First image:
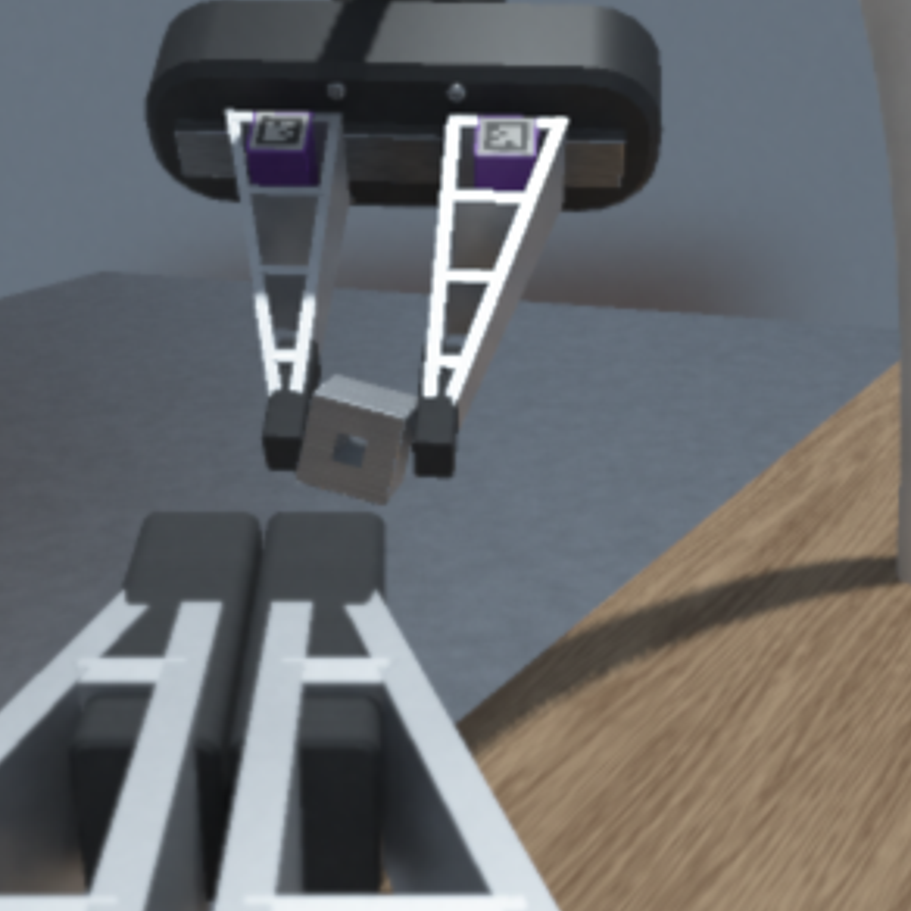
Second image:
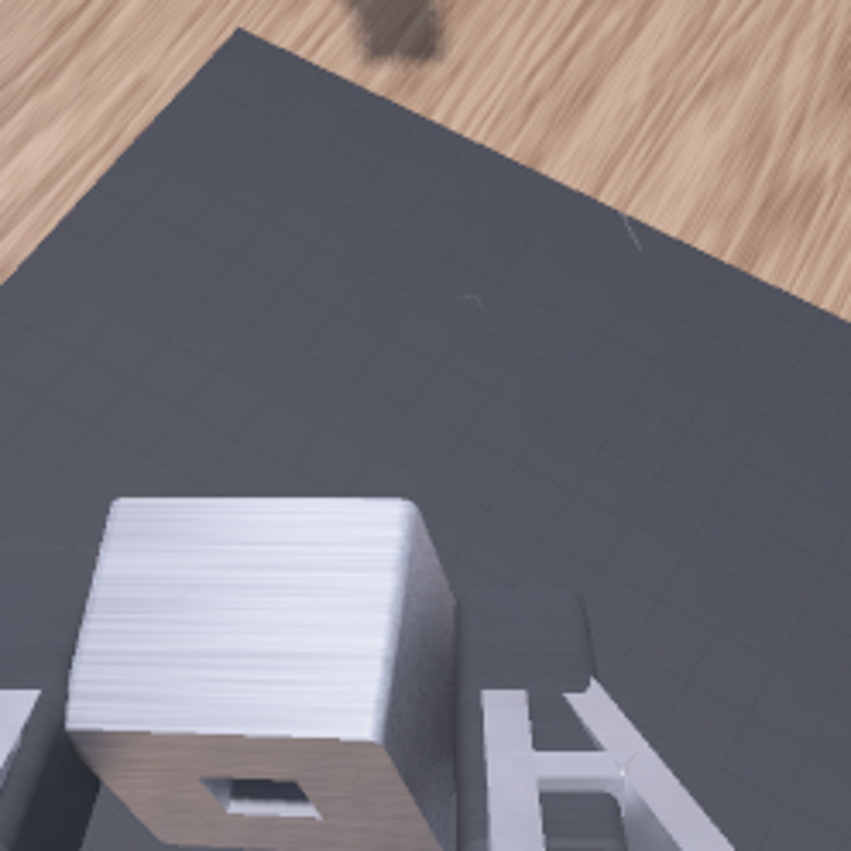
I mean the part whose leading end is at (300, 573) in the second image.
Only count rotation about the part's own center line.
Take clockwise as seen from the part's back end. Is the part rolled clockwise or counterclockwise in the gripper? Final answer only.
Counterclockwise
